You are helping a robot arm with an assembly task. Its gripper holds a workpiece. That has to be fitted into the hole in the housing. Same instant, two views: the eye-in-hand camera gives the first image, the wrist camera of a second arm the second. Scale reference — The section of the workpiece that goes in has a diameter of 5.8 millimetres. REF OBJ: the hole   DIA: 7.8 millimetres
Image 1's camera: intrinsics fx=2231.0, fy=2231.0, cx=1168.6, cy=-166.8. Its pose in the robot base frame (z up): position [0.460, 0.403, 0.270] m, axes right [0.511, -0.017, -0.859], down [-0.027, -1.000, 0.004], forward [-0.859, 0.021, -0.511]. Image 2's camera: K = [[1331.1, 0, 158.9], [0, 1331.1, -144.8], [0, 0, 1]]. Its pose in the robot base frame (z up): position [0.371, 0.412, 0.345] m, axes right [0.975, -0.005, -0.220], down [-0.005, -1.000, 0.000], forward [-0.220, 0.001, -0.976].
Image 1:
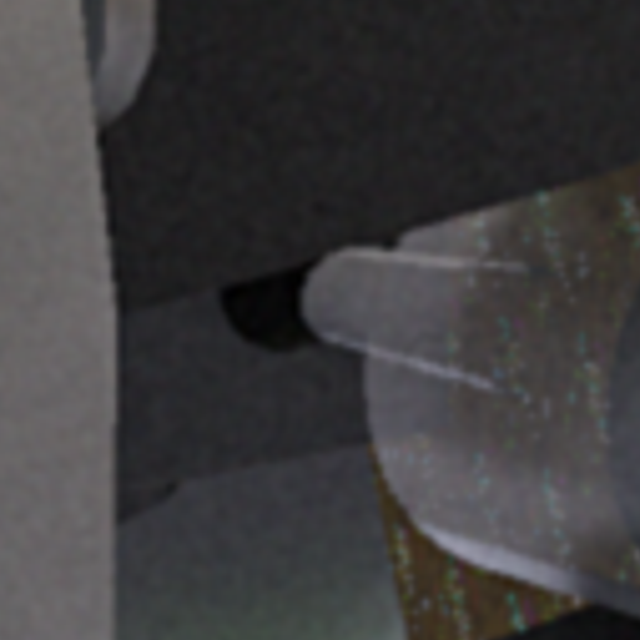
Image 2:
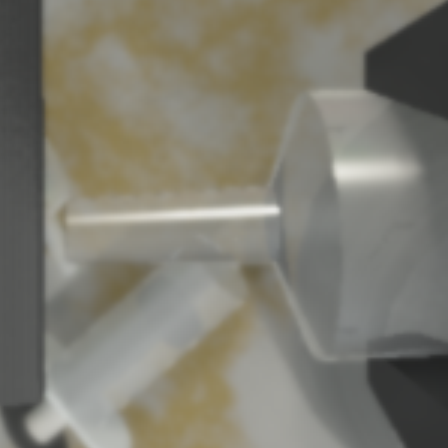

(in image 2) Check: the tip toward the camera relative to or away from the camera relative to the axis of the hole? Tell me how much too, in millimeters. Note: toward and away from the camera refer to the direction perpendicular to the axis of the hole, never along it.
Away, 2.1 mm
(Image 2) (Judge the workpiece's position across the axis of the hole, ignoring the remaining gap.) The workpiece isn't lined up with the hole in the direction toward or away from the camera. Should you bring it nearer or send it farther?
Nearer
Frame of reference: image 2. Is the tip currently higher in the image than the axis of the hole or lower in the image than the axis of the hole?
Lower
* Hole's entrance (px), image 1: [293, 273]
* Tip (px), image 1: [347, 294]
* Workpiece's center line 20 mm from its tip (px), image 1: [585, 342]
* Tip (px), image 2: [65, 231]
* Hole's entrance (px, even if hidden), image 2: [41, 223]
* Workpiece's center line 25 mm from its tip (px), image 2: [386, 219]
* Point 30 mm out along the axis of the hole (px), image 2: [433, 209]
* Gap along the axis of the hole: 1.8 mm
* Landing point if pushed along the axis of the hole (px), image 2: [41, 232]
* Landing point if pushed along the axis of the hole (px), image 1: [328, 291]
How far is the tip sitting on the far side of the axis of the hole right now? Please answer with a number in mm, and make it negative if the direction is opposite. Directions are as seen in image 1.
2.1
